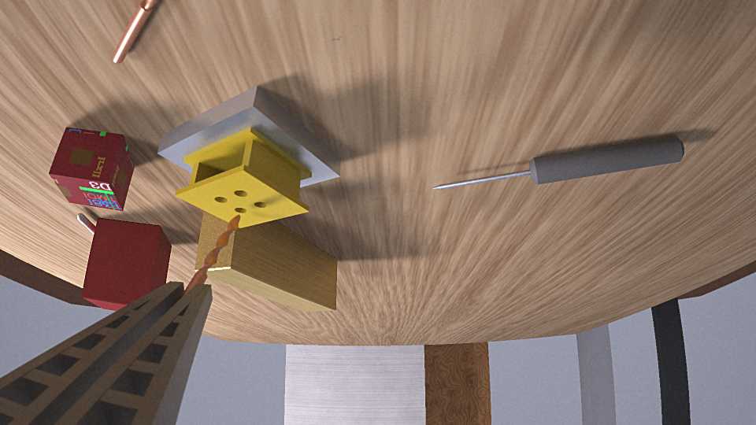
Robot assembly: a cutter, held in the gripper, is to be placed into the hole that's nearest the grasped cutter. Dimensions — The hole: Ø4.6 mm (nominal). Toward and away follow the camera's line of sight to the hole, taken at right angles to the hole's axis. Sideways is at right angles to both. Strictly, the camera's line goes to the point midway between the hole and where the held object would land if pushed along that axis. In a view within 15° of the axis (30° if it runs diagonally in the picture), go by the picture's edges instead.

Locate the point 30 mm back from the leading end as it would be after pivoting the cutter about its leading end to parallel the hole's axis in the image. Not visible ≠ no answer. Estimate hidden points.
[227, 306]

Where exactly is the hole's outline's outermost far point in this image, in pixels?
[240, 212]

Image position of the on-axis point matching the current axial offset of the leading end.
[239, 219]

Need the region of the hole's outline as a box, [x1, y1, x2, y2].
[234, 207, 247, 213]

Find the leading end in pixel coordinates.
[238, 218]

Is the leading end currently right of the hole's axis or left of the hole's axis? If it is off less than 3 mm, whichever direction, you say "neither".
neither

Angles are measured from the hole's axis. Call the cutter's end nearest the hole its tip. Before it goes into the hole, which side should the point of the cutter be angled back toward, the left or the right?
It should be angled back toward the left.

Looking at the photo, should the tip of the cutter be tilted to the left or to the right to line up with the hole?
To the left.

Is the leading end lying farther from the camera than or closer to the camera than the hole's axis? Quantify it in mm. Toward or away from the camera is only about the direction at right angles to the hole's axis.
Closer, 1 mm

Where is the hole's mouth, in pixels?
[240, 210]

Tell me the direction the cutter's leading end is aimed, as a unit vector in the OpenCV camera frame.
[0.09, -0.53, 0.84]

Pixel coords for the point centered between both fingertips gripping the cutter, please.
[191, 290]

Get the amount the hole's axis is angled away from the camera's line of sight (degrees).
67°

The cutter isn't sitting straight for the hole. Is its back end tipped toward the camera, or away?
Toward

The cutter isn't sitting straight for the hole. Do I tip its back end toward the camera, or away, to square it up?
Away

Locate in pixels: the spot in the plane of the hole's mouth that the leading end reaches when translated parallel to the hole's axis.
[239, 209]
